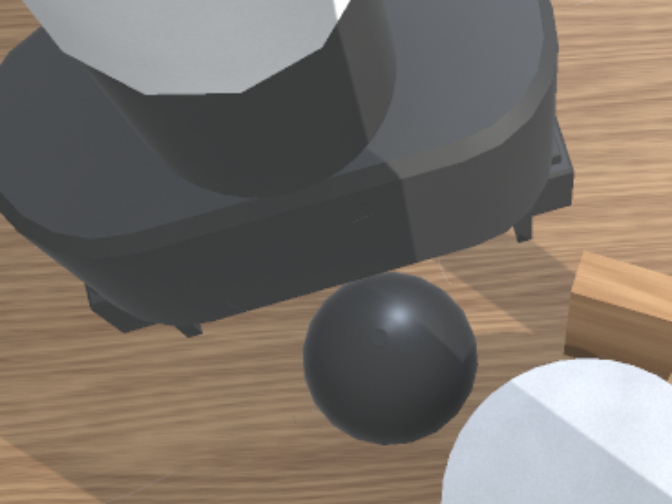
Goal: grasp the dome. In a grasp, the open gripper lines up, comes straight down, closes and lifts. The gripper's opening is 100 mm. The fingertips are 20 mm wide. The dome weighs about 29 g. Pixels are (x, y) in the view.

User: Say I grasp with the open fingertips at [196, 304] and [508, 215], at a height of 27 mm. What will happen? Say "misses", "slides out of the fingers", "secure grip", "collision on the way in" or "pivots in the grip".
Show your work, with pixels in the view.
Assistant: Way in: clear.
Between the pads: nothing. They close 4 mm short of it.
Answer: misses
